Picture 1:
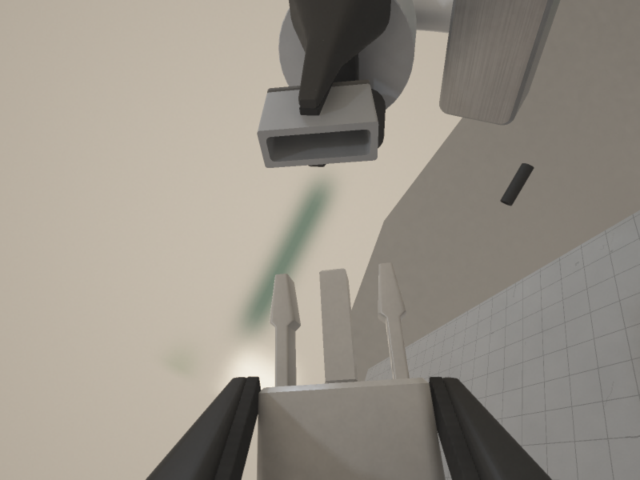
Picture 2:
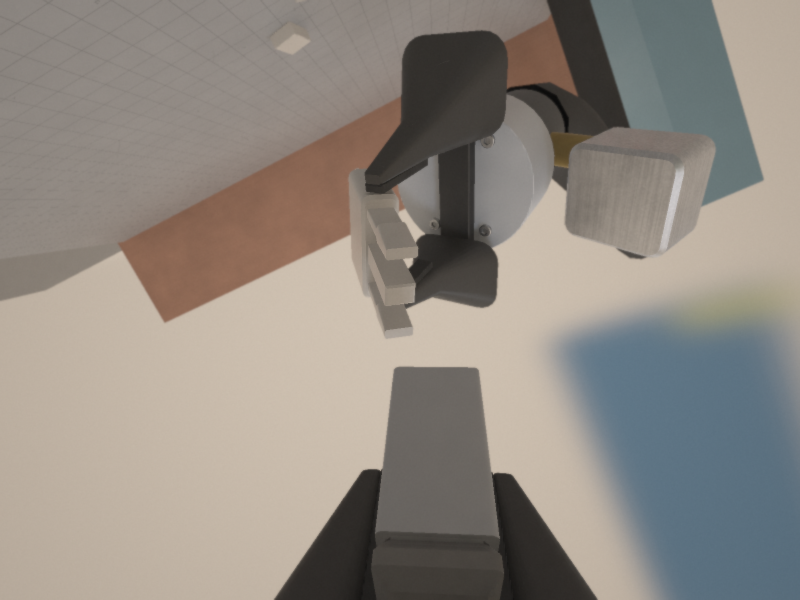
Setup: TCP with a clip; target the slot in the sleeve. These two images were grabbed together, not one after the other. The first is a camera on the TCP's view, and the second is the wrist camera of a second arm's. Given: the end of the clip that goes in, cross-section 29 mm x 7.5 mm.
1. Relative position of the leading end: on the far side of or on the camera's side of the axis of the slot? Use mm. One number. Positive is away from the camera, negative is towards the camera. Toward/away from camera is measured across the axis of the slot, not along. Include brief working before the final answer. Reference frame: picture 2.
Picture 2: leading end at (400, 295), slot at (436, 442)
Picture 1: leading end at (334, 274), slot at (318, 146)
Let g be the gap along the axis, d the offset away from picture 2's camera, and s the offset to the right in picture 2
s ≈ -8.7 mm
In picture 2 it looks 33.6 mm out along the axis: 0.79 g - 0.61 d - 0.04 s = 33.6
In picture 1 it looks 4.0 mm across the axis (right is positive): -0.98 d - 0.18 s = 4.0
Solving: g = 40.2 mm, d = -2.5 mm
Answer: -2.5
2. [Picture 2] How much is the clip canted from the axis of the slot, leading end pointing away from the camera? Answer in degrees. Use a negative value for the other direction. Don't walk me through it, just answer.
0
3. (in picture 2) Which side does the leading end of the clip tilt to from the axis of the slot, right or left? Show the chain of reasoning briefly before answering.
Leading end at (400, 295)
30 mm back along its center line: (375, 240)
If it were straight, that would be at (407, 240)
The difference has a component of 30.9 px left
At about 3.33 px/mm, that's 30.9 / 3.33 = 9.3 mm
Its rear end leans asin(9.3 / 30) = 18° that way, so its leading end points right
Answer: right
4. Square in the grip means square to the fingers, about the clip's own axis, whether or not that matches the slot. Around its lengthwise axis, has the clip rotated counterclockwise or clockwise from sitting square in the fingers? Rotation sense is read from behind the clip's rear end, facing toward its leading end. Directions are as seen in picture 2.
counterclockwise
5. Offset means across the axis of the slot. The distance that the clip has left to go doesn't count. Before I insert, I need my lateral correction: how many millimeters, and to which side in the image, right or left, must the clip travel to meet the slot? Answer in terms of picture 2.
8.7 mm, right
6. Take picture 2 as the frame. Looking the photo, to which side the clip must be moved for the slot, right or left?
Right
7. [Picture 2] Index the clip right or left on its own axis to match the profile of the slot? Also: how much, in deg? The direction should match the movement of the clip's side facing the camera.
left, 5°
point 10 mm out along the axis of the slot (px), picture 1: (318, 166)
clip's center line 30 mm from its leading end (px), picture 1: (345, 421)
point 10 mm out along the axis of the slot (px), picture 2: (436, 397)
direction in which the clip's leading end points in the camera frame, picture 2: [0.24, 0.56, -0.79]
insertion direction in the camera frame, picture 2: [-0.07, 0.56, -0.83]
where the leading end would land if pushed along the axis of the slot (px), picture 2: (384, 428)
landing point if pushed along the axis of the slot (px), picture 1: (331, 169)
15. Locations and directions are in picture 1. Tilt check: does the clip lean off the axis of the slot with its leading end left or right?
left
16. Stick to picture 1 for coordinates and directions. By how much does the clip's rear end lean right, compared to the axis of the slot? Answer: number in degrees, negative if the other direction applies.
3
